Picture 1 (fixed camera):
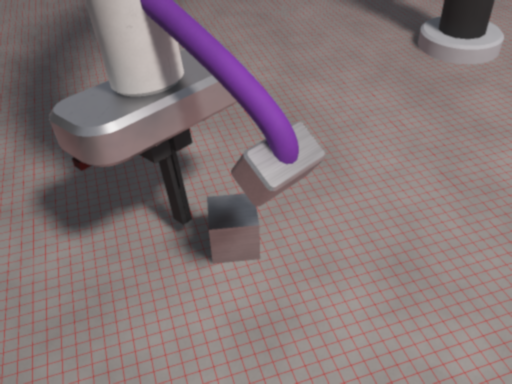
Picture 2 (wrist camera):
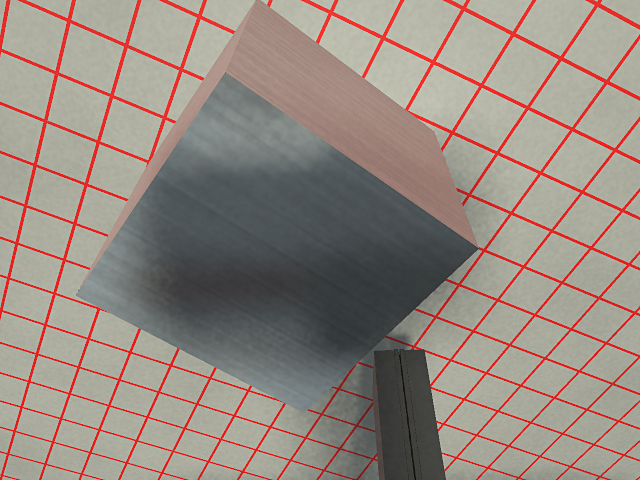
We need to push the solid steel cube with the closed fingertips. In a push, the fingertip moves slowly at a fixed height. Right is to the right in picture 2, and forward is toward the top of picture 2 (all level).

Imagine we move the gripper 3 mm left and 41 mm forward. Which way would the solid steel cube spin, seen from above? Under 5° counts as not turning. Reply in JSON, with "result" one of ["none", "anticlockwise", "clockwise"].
{"result": "anticlockwise"}
